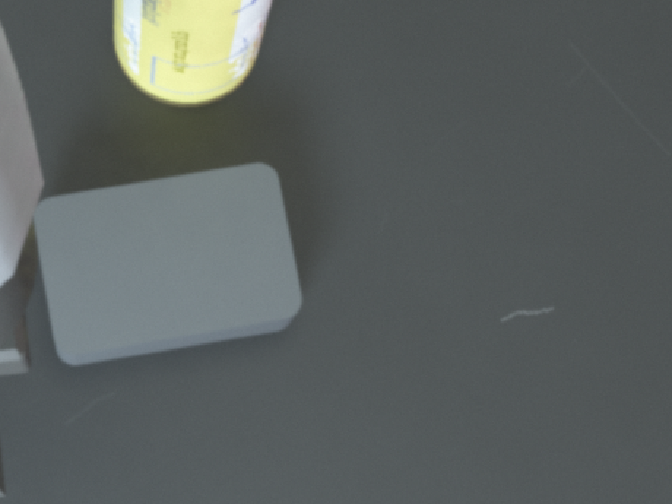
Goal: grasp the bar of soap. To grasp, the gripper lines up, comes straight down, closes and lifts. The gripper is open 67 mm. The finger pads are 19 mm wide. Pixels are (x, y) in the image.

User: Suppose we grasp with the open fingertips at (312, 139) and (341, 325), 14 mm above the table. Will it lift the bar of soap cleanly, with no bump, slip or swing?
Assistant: No.
